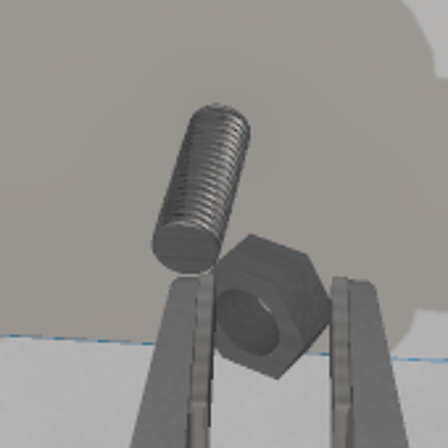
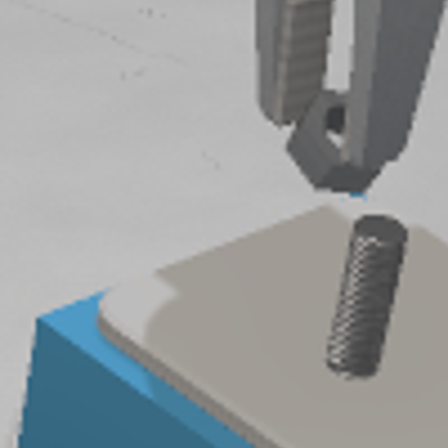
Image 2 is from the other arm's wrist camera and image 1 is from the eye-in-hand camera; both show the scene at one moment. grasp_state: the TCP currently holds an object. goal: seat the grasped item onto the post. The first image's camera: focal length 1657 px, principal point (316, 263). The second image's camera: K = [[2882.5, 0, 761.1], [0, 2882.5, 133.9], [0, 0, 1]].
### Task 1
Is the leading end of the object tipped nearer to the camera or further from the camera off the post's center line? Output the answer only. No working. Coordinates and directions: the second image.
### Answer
further
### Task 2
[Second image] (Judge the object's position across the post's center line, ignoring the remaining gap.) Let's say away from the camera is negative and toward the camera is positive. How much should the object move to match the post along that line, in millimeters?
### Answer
+6 mm
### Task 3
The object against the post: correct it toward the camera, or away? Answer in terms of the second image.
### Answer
toward the camera
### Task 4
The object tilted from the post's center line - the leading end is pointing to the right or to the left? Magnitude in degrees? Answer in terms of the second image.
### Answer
left, 17 degrees
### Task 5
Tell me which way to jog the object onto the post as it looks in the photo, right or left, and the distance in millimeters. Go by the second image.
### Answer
Right, 7 millimeters
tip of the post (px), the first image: (184, 249)
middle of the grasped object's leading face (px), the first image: (282, 289)
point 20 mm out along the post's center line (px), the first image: (135, 418)
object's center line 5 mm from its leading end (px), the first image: (247, 321)
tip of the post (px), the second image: (381, 228)
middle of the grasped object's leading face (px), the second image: (331, 156)
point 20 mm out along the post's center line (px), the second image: (417, 63)
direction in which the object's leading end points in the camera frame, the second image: [-0.51, 0.55, 0.66]
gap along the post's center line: 4 mm
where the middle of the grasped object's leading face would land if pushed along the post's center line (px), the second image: (324, 187)
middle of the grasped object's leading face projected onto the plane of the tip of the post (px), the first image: (288, 258)
